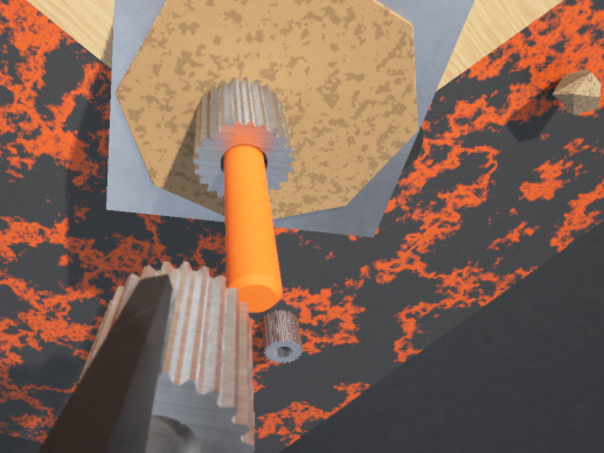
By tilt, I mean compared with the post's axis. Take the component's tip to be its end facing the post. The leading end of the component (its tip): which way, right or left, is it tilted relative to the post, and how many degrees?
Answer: Right, 3°
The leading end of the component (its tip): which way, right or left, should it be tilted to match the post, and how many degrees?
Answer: Left, 3°
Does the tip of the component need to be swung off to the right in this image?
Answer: No.
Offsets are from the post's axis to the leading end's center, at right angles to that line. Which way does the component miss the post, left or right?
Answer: left
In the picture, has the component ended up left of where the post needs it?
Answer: Yes
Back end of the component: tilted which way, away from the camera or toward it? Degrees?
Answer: Toward the camera, 14°
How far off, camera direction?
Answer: 2 mm too far from the camera.
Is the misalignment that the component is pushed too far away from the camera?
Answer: Yes
